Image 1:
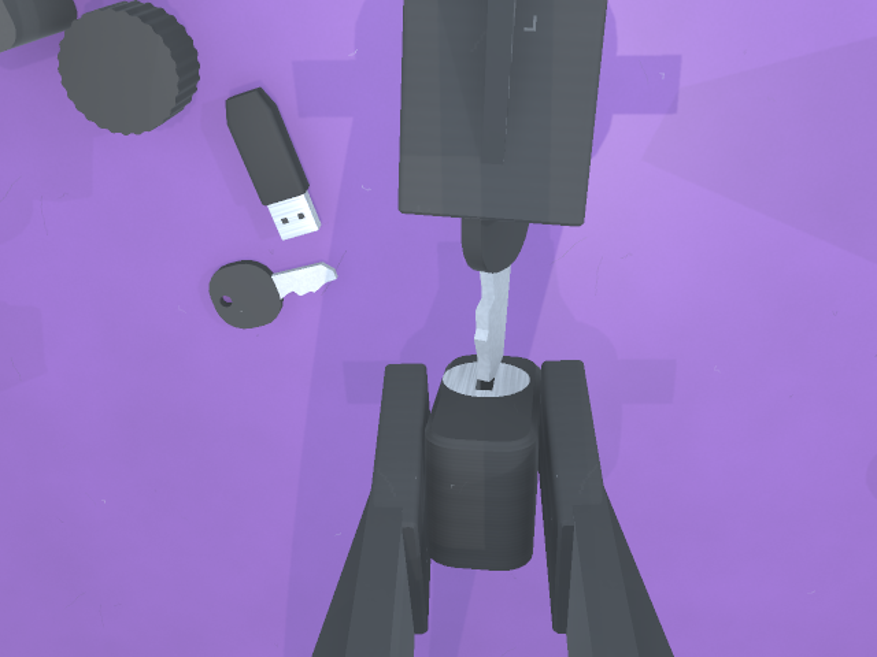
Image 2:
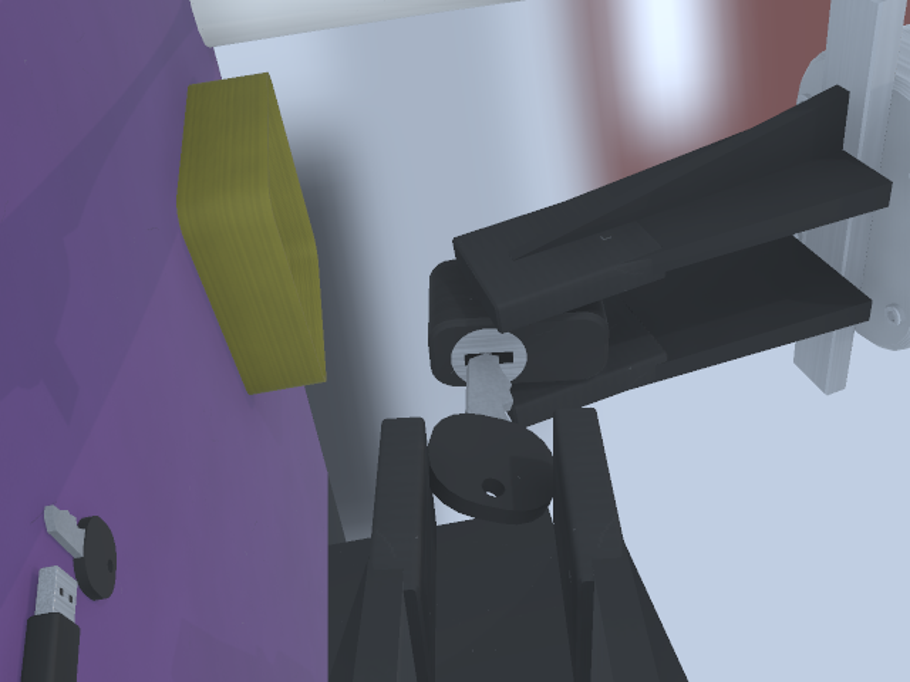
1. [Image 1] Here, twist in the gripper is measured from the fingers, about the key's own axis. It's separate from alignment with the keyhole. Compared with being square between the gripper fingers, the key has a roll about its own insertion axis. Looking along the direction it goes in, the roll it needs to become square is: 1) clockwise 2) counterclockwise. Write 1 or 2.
2
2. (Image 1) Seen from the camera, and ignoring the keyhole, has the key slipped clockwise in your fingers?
Yes
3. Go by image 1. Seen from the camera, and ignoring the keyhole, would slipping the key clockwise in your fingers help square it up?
No
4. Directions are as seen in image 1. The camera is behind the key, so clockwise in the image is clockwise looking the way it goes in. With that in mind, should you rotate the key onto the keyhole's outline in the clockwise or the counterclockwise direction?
Rotate it in the counterclockwise direction.
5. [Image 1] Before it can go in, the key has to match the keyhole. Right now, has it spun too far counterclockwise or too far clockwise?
clockwise
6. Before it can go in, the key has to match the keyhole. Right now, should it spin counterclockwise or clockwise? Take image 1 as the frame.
counterclockwise
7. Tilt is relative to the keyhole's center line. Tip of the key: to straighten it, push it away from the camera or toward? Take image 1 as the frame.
Away
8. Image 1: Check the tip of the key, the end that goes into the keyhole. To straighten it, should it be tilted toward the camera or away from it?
Away from it
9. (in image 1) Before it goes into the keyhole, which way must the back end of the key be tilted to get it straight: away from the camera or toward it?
The back end must be tilted 2° toward the camera.
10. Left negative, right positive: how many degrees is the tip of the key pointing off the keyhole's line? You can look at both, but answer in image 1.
-3°
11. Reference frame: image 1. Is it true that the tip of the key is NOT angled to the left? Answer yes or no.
no
